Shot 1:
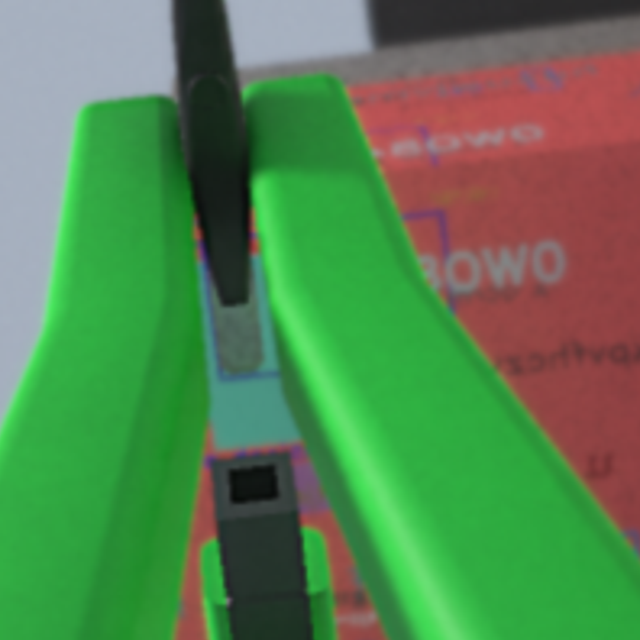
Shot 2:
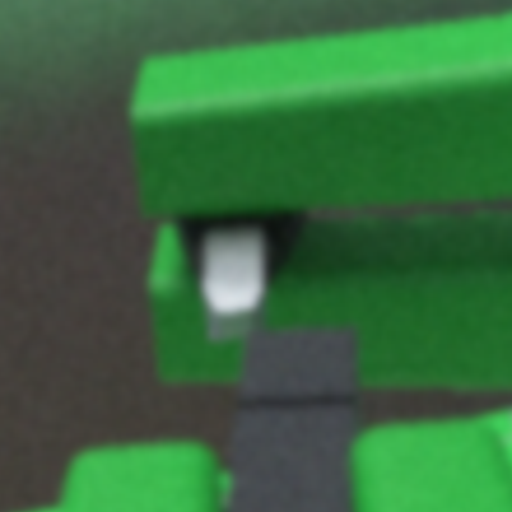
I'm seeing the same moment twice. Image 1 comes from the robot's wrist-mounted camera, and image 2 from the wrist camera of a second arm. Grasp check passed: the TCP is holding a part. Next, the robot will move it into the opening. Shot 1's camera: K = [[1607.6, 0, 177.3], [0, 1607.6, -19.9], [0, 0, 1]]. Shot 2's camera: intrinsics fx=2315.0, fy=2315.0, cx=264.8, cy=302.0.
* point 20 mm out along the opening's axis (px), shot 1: (228, 285)
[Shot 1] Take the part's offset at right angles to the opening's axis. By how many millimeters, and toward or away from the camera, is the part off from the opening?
4.9 mm away from the camera.
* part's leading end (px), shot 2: (235, 323)
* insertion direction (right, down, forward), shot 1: [0.11, 0.89, 0.45]
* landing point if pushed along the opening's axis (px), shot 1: (251, 441)
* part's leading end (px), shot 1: (242, 365)
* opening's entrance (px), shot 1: (253, 484)
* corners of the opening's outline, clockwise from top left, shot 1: (227, 469), (275, 463), (280, 499), (230, 505)
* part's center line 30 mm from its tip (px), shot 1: (201, 34)
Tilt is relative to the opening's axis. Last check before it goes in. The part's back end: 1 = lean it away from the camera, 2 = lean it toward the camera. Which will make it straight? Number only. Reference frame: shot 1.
2
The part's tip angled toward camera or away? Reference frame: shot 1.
toward
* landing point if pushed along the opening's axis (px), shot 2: (227, 384)
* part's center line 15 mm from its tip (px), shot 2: (237, 226)
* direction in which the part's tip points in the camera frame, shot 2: [0.00, 0.45, -0.89]
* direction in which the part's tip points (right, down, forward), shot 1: [0.12, 0.91, 0.40]
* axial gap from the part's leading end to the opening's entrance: 8.2 mm
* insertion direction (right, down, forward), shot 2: [-0.05, 0.46, -0.89]
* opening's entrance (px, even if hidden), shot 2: (304, 377)
